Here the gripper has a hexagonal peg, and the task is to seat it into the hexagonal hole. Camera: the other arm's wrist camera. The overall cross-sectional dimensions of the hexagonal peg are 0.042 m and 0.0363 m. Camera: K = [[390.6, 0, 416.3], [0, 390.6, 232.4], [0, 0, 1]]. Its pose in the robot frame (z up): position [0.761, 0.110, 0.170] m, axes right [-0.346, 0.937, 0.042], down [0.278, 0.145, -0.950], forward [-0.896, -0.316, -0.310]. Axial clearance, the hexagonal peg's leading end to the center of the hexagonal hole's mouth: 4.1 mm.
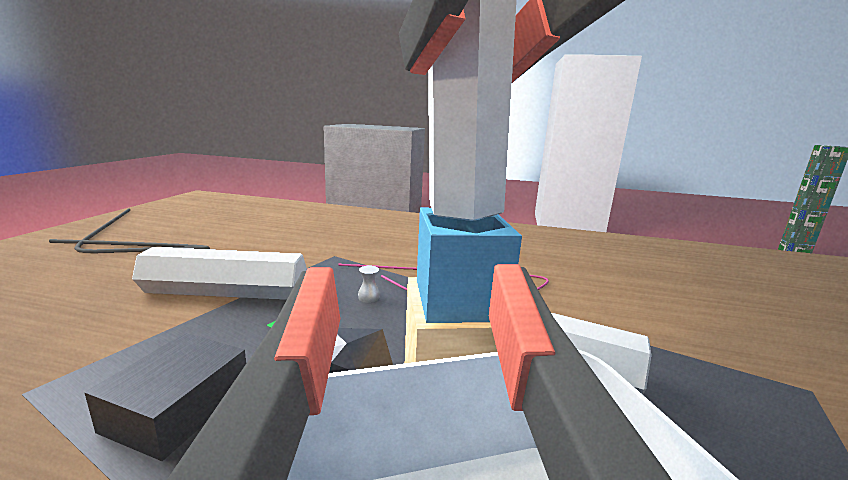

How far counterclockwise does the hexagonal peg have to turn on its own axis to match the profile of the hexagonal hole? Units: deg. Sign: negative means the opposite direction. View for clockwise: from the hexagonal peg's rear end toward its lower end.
1.2
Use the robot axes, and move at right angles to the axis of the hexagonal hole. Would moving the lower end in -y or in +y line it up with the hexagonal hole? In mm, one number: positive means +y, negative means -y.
2
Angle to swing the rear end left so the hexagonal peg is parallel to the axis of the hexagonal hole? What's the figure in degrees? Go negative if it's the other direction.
-3.3
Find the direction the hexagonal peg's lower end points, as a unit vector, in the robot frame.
[-0.07, 0.05, -1.00]
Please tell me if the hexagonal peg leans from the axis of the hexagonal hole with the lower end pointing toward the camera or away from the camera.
Away
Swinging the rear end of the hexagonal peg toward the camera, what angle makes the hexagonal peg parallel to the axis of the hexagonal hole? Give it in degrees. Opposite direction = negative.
-3.1
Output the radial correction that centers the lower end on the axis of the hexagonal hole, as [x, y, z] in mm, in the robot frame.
[6.0, 2.0, 0.0]
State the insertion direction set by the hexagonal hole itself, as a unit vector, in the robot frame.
[0.00, 0.00, -1.00]
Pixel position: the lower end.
(465, 209)
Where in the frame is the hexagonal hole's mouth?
(465, 219)
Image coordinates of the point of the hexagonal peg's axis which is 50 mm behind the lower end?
(467, 112)
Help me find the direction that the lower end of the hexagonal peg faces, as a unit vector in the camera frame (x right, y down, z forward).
[0.02, 0.94, 0.35]
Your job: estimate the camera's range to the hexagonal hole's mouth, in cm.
20.8 cm
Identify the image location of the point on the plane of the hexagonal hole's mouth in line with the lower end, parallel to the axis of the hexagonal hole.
(464, 216)
